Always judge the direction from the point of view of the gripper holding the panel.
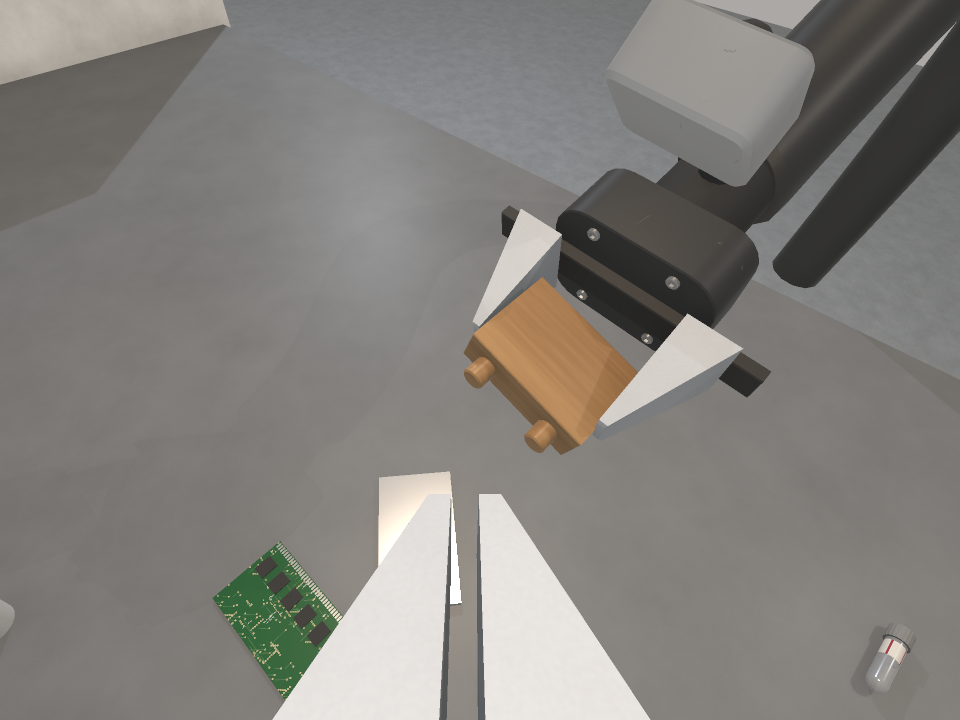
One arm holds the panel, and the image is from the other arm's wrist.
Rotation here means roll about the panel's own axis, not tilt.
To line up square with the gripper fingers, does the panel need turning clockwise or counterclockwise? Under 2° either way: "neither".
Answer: Clockwise

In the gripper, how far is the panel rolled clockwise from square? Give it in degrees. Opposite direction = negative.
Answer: -16
